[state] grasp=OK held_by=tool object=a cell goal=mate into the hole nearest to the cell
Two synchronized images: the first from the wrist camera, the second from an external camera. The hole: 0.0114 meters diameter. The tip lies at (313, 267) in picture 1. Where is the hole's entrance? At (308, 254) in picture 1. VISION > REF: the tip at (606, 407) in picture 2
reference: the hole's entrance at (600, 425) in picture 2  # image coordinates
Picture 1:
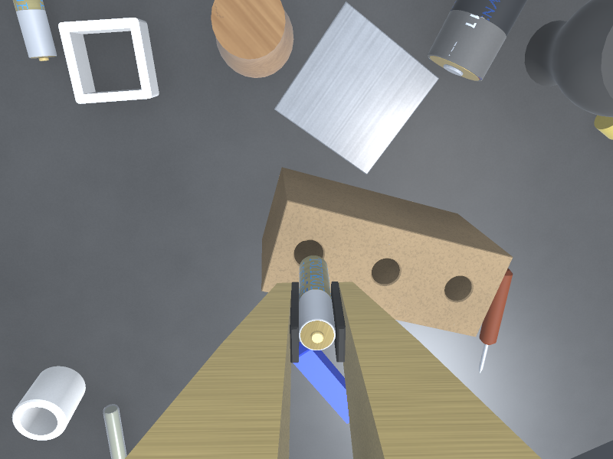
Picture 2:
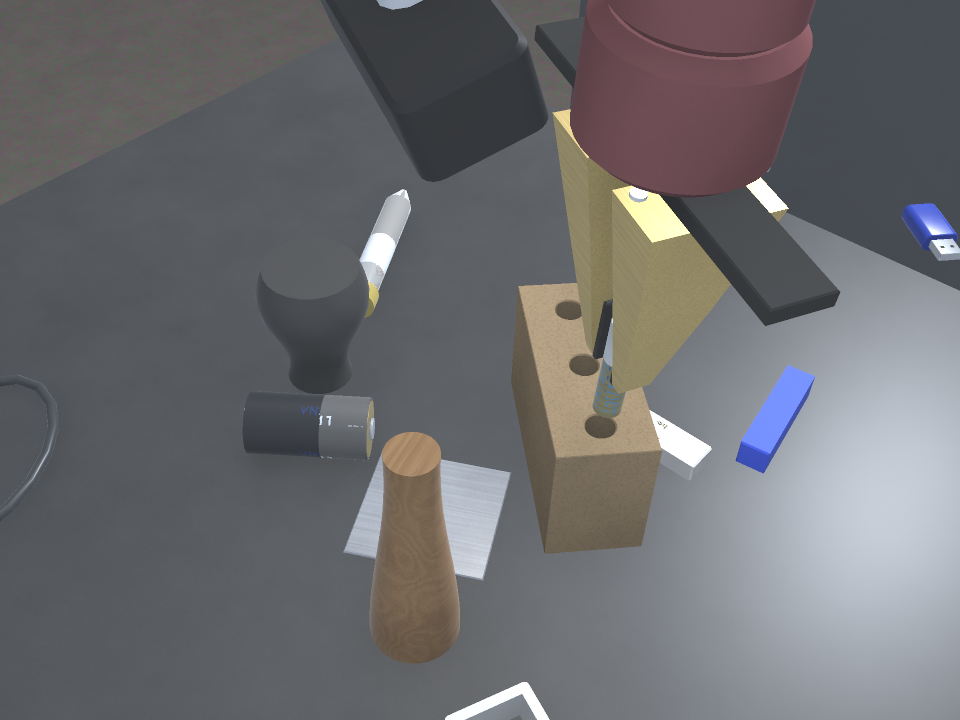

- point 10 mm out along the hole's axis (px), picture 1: (311, 264)
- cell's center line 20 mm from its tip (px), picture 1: (314, 294)
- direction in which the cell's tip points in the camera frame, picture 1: [-0.01, -0.35, 0.94]
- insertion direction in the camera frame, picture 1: [-0.09, -0.34, 0.94]
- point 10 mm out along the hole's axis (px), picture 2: (603, 406)
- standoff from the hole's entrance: 7.8 mm
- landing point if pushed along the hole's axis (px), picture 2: (604, 422)
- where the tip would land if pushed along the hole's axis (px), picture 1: (311, 259)
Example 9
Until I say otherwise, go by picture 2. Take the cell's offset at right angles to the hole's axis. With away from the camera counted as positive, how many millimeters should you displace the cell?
-2.1 mm
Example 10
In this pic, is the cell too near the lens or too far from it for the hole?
Too far
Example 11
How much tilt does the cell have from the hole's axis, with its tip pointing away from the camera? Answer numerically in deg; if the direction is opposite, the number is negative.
3
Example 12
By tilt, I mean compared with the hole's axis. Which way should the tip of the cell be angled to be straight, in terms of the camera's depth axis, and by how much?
Toward the camera, 3°
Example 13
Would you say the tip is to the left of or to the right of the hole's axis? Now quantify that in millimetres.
1.3 mm right
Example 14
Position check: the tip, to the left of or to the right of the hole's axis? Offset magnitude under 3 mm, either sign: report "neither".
neither
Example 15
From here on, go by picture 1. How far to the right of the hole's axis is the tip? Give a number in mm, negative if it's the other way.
0.5
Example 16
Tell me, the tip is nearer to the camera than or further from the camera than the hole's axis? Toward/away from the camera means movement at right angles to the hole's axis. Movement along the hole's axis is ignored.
further
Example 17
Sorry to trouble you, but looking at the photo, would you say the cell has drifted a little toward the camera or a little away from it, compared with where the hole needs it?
away
